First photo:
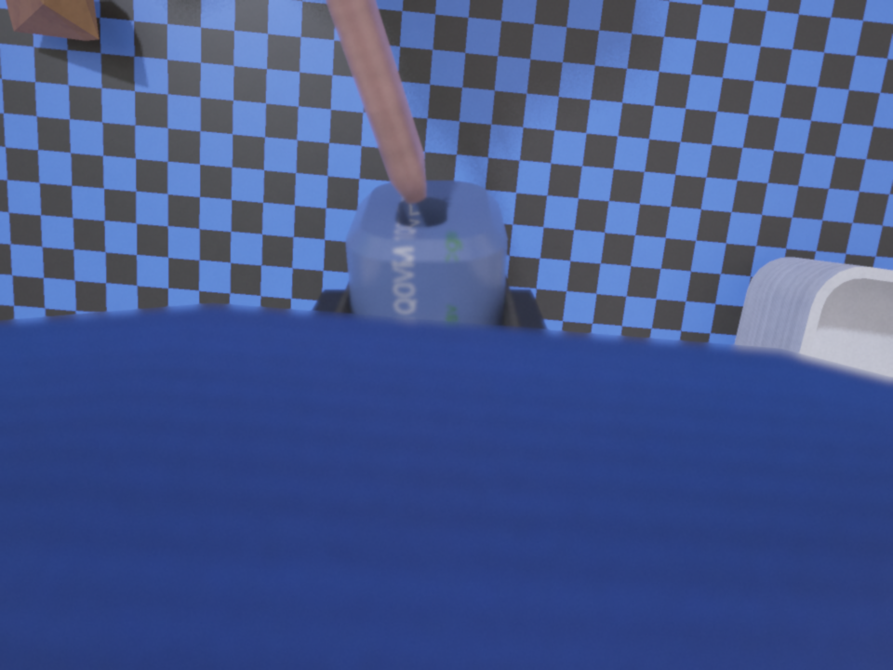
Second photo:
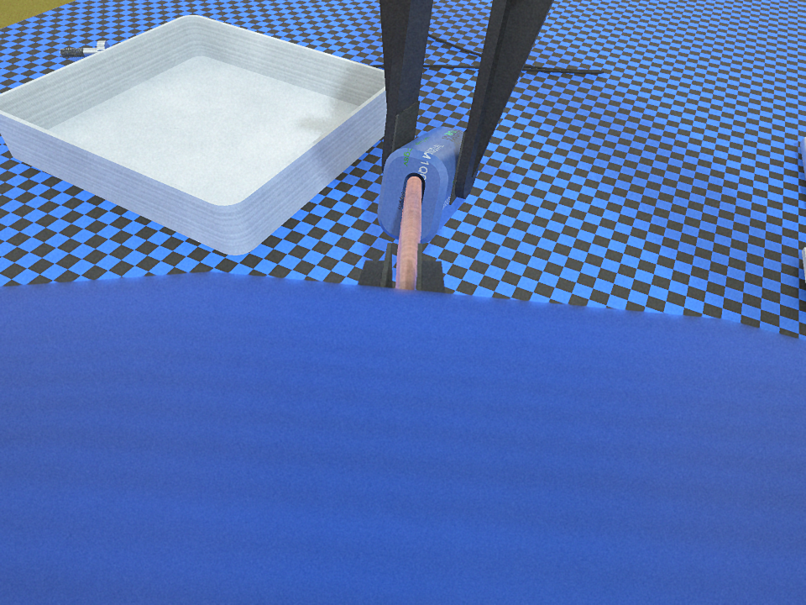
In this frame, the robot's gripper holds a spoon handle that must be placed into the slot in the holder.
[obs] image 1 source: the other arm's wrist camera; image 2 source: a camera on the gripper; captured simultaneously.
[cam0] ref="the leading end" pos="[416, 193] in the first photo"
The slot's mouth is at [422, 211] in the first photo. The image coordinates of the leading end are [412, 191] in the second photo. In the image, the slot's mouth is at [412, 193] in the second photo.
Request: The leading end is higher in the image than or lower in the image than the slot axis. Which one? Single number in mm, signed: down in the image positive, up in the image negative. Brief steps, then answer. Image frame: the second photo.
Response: Leading end at [412, 191], slot at [412, 193]
Gap along the axis ≈ 3.3 mm
Pushed straight in, it lands at [415, 188]
Its miss has a component of 5.1 px up in the image
Scale that way ≈ 2.94 px/mm
Offset = 5.1 / 2.94 = 1.7 mm
Final answer: -1.7
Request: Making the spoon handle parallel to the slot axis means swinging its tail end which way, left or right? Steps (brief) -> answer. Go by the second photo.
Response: Leading end at [412, 191]
50 mm back along its center line: [409, 238]
If it were straight, that would be at [352, 241]
The difference has a component of 54.6 px right
At about 3.74 px/mm, that's 54.6 / 3.74 = 14.6 mm
Its tail end leans asin(14.6 / 50) = 17° that way, so its leading end points left
Final answer: left
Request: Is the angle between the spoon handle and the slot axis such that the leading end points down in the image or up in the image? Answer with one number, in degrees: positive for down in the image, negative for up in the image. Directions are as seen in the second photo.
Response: 2
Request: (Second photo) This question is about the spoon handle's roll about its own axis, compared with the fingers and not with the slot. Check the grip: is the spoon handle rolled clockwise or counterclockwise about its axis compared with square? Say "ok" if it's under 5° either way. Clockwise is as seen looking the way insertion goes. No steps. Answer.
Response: clockwise
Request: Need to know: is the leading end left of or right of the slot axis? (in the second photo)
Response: right
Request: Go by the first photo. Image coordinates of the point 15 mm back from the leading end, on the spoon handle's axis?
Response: [380, 86]
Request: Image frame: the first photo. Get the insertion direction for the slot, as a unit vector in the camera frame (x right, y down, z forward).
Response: [0.00, 0.87, 0.50]
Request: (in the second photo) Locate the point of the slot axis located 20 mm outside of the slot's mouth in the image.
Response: [392, 210]
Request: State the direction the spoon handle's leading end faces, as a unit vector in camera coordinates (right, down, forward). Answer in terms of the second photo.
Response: [0.03, -0.42, 0.91]
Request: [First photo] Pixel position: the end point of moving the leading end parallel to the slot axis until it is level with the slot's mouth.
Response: [416, 215]
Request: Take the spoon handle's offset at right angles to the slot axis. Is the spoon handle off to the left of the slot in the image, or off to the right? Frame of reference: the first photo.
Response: It's off to the left.
